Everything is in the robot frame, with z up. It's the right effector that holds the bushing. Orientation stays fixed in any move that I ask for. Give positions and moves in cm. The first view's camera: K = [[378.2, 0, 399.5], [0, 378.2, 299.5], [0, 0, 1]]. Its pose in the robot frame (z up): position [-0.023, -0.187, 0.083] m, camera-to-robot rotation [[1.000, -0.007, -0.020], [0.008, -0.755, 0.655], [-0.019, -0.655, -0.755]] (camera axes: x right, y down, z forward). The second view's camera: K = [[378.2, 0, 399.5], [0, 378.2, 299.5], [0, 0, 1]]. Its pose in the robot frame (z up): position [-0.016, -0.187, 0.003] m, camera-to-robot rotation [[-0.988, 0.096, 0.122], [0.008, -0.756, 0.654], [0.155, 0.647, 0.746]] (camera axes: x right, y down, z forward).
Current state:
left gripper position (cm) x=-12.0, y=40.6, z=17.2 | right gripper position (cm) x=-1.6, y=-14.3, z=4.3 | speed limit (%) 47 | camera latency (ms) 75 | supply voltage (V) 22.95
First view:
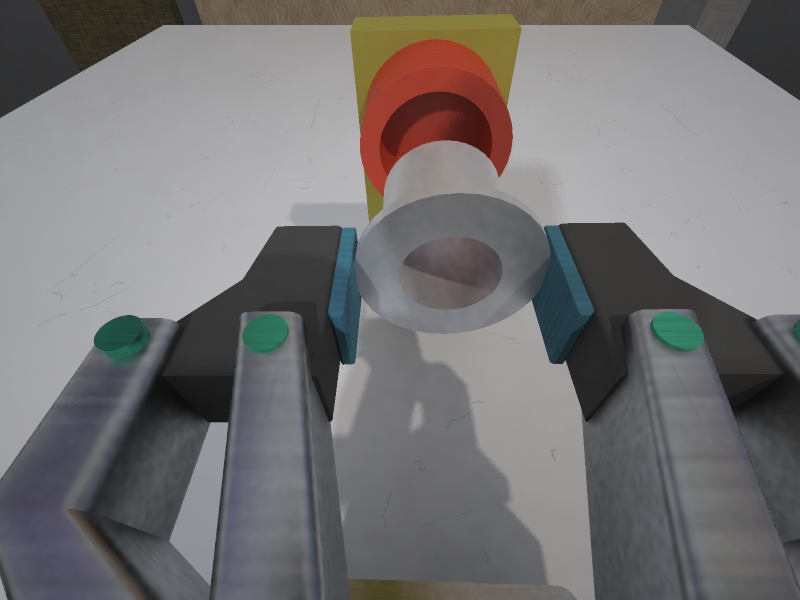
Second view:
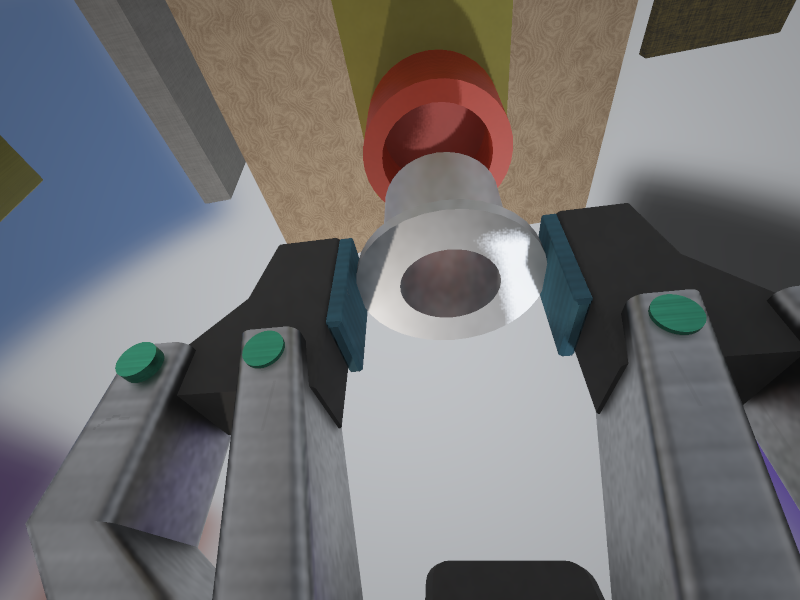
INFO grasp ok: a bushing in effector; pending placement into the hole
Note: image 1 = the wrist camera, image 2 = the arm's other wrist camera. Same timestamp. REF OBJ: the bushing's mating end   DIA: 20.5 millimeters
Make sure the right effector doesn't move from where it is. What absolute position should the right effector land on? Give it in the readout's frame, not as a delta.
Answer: x=-1.6, y=-14.3, z=4.3
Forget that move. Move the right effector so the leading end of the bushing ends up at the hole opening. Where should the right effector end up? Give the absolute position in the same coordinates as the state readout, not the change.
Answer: x=-1.6, y=-12.7, z=4.3
